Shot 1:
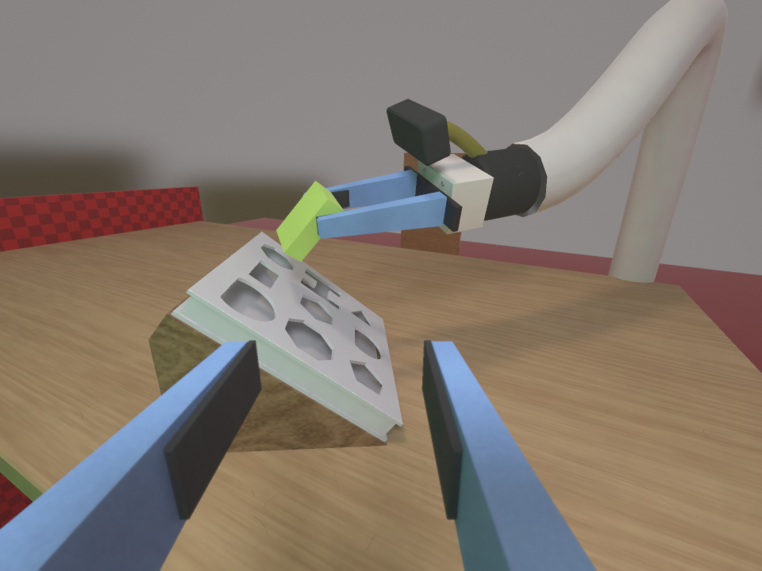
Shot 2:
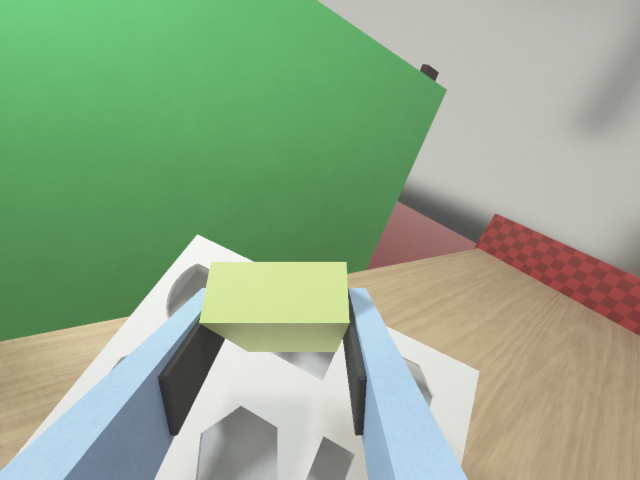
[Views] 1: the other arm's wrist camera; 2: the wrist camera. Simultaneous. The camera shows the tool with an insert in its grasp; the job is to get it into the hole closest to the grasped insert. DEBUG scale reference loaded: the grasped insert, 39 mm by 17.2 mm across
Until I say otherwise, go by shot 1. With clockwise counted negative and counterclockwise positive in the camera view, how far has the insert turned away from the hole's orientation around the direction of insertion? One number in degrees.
+26°
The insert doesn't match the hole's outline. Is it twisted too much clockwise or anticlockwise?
anticlockwise
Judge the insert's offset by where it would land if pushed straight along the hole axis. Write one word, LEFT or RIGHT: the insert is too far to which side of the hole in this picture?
RIGHT
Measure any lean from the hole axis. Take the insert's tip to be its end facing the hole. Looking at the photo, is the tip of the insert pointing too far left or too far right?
It's pointing too far left.
